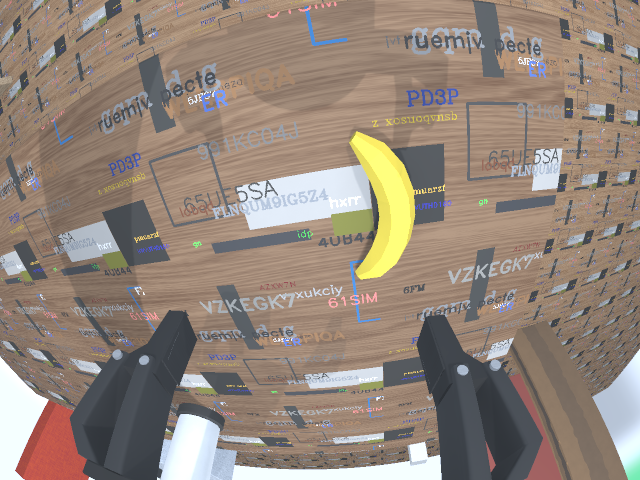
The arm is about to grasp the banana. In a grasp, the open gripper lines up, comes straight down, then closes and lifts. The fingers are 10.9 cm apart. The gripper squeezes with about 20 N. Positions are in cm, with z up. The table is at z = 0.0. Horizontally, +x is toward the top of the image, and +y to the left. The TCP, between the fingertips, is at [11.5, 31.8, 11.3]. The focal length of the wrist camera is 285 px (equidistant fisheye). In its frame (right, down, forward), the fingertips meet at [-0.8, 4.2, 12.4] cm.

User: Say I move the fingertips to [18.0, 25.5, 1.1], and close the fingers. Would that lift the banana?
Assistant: No

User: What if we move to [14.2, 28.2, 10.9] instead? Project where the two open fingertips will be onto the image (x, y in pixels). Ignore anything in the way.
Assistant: [256, 281] and [502, 278]

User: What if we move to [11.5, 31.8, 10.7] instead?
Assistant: [195, 317] and [417, 321]
